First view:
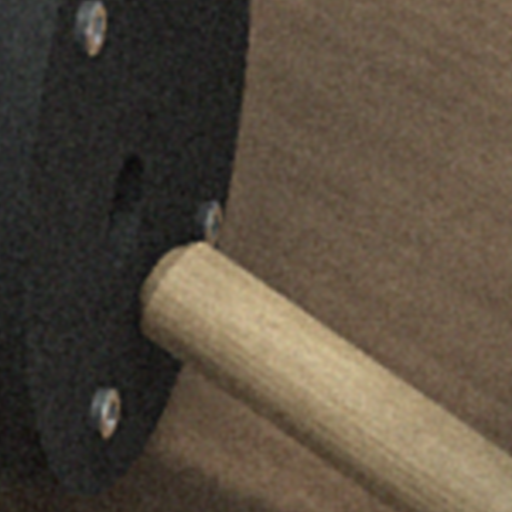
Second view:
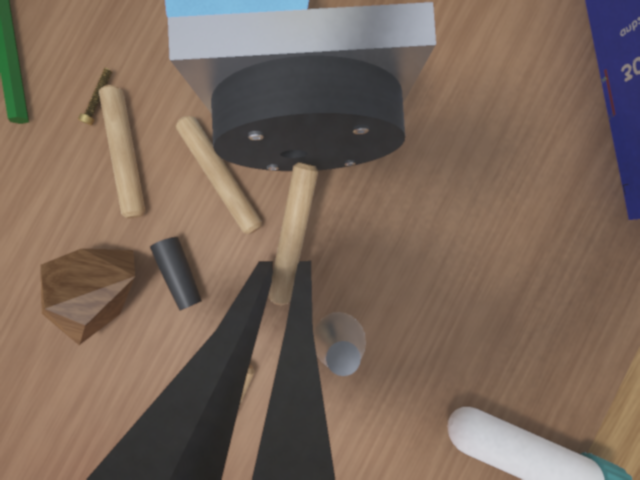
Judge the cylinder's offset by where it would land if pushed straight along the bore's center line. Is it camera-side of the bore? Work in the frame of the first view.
No.
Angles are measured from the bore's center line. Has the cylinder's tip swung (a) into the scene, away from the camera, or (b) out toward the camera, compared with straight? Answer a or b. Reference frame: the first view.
a
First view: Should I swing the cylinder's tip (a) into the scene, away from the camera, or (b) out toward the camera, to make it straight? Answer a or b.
b
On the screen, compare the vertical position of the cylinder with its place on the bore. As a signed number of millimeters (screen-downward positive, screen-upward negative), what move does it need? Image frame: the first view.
-5.6 mm
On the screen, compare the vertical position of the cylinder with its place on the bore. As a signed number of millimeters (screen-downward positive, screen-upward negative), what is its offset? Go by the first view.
+5.6 mm
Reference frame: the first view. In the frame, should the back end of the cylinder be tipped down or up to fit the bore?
up
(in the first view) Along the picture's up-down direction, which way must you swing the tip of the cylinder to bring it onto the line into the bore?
Downward
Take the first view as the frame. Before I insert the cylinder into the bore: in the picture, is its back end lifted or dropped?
Dropped
